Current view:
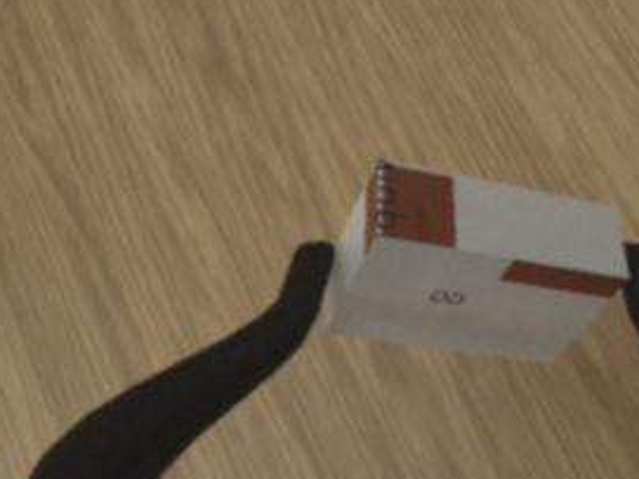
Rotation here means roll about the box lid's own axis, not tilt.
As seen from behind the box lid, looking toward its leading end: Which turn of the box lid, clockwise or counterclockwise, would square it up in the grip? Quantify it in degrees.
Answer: 21° counterclockwise

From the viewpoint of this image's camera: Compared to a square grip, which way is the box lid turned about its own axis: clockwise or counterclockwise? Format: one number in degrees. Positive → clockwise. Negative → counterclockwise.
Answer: 21

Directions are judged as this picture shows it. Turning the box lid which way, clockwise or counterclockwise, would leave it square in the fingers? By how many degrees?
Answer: 21° counterclockwise
